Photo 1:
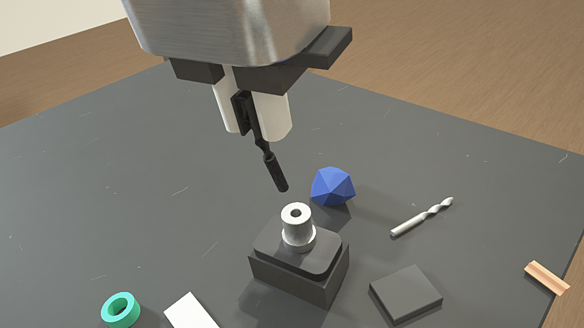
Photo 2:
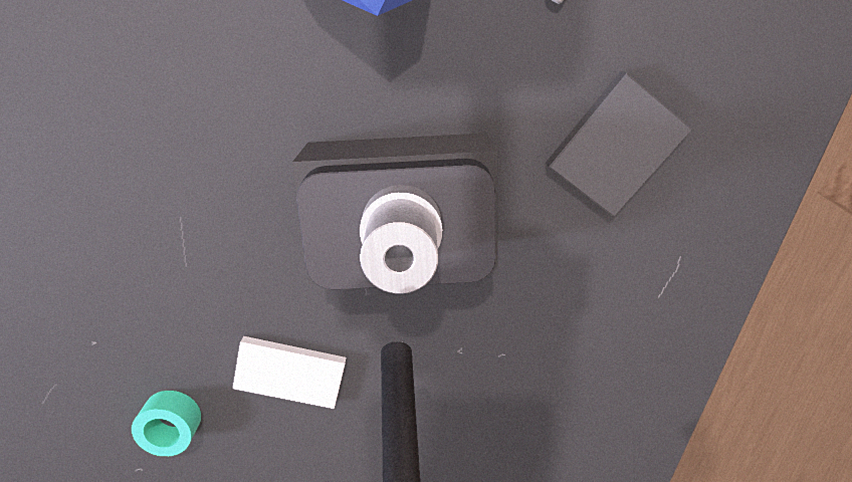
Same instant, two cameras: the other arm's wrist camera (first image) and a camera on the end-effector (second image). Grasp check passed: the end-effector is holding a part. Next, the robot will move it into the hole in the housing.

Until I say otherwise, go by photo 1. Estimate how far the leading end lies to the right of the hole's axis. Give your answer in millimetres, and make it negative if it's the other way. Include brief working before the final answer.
Leading end at x=283, y=188, hole at x=296, y=212
Gap along the axis ≈ 32.2 mm
Pushed straight in, it lands at x=289, y=221
Its miss has a component of 8.2 px to the left
Scale that way ≈ 1.4 px/mm
Offset = 8.2 / 1.4 = 5.9 mm
So: -5.9
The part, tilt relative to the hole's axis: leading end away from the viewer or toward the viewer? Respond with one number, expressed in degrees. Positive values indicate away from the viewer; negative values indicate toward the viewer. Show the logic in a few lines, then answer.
If it were straight, the part would be seen about 48° from end-on
It's seen about 33° from end-on
Its tail end leans 48 - 33 = 15° toward the viewer, so its leading end points away from the viewer
So: +15
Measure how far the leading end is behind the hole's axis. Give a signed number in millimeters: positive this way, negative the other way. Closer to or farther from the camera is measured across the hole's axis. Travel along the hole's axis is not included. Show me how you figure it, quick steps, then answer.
Photo 1: leading end at x=283, y=188, hole at x=296, y=212
Photo 2: leading end at x=396, y=349, hole at x=399, y=259
Let g be the gap along the axis, d the offset away from photo 1's camera, and s the offset to the right in photo 1
s ≈ -5.9 mm
In photo 1 it looks 16.9 mm out along the axis: 0.69 g + 0.72 d + 0.01 s = 16.9
In photo 2 it looks 21.4 mm out along the axis: 0.4 g - 0.67 d - 0.63 s = 21.4
Solving: g = 32.1 mm, d = -7.2 mm
So: -7.2
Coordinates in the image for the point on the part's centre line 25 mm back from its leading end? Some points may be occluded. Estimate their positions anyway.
x=273, y=167
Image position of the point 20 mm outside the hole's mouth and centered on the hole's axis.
x=293, y=192
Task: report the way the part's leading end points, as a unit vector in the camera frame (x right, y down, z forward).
[0.22, 0.55, 0.81]
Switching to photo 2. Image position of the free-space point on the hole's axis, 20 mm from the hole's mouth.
x=396, y=291
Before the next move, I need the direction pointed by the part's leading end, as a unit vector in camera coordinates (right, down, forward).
[-0.07, -0.64, 0.76]
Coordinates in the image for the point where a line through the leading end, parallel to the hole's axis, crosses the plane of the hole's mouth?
x=399, y=289
